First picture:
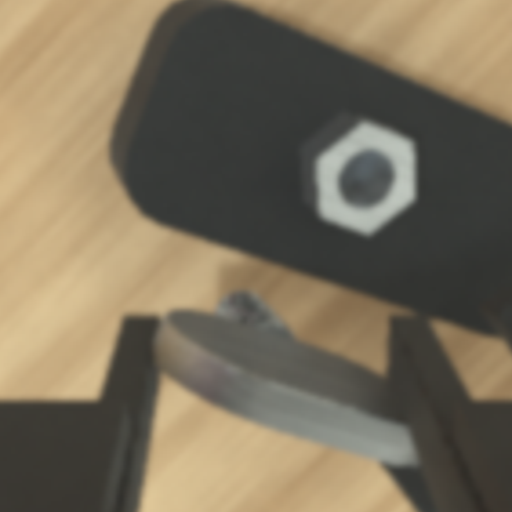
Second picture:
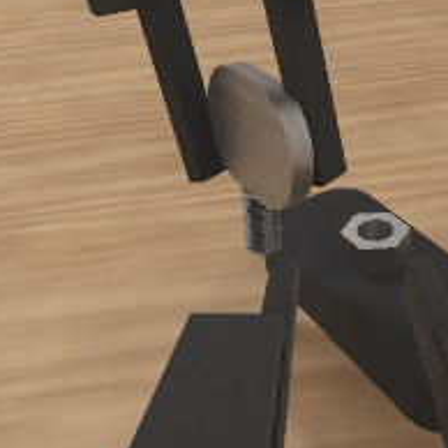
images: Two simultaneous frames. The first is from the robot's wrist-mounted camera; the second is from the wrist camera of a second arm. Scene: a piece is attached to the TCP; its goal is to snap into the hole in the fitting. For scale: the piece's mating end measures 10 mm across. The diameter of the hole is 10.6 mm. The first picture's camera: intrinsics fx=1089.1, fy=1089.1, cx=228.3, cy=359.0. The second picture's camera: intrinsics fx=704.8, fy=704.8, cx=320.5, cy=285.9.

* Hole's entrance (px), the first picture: (366, 179)
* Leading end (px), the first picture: (239, 316)
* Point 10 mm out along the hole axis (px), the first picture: (389, 196)
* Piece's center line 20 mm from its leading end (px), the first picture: (272, 354)
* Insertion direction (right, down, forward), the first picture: [-0.26, -0.42, 0.87]
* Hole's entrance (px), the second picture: (375, 230)
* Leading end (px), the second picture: (263, 247)
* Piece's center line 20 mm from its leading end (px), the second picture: (259, 182)
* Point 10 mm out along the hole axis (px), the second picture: (375, 200)
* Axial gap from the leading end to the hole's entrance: 1 mm
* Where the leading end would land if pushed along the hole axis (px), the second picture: (263, 248)
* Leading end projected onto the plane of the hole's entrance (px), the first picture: (238, 314)
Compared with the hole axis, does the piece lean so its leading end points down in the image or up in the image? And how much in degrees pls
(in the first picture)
5 degrees down
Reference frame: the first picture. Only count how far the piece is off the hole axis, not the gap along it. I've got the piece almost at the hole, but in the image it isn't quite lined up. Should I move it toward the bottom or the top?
top
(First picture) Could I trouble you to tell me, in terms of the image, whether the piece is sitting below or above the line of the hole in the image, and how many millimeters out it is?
Below, 23 mm
